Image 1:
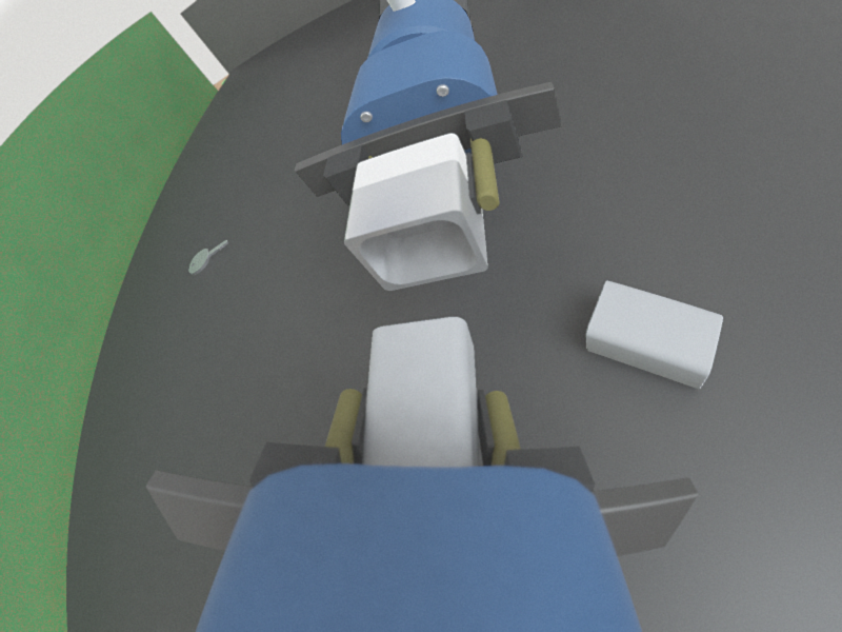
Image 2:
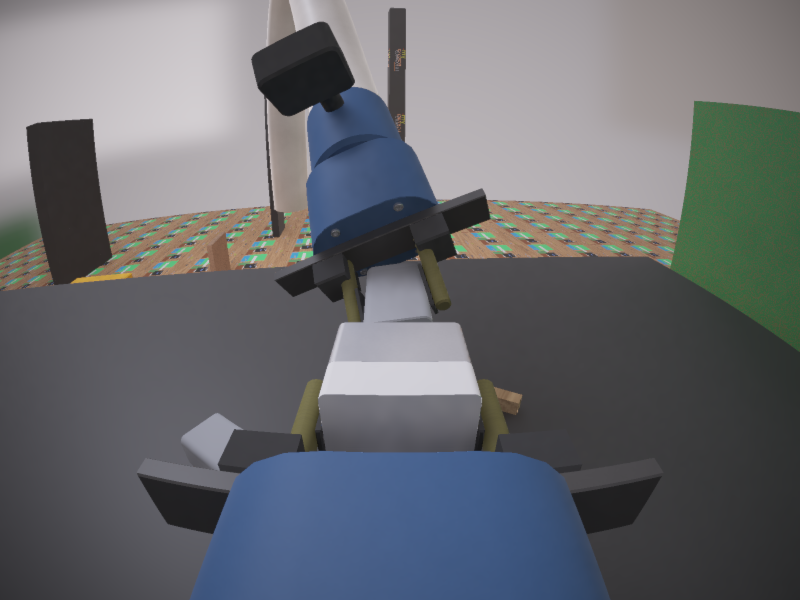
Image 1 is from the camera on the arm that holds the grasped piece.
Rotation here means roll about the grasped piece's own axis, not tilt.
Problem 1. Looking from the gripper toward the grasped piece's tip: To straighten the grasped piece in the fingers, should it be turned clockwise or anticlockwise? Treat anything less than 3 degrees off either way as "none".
clockwise
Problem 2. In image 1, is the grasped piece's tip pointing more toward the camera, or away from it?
away
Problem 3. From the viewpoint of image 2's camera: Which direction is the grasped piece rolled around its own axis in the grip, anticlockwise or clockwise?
clockwise
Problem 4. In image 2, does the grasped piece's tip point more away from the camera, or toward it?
toward
